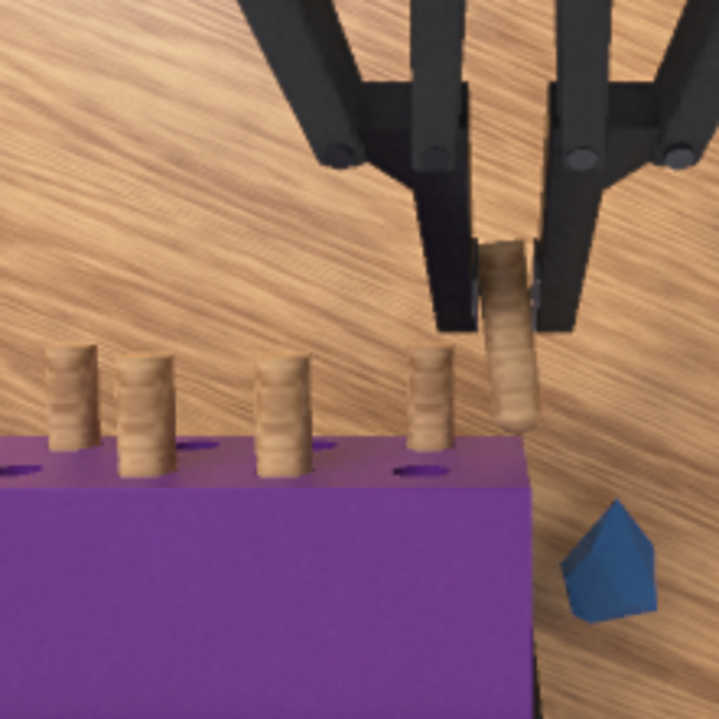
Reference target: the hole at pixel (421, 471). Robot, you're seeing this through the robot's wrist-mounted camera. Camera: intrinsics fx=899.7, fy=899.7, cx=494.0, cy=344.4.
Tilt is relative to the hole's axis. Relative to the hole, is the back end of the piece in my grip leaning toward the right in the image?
No
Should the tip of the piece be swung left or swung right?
It should be swung left.
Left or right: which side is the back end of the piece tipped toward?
Left
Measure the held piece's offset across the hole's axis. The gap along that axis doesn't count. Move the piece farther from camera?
No
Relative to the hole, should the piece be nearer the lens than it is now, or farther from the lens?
Nearer
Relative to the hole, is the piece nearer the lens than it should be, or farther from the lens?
Farther
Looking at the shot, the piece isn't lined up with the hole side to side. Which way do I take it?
Left
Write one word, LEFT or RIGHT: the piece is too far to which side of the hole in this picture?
RIGHT
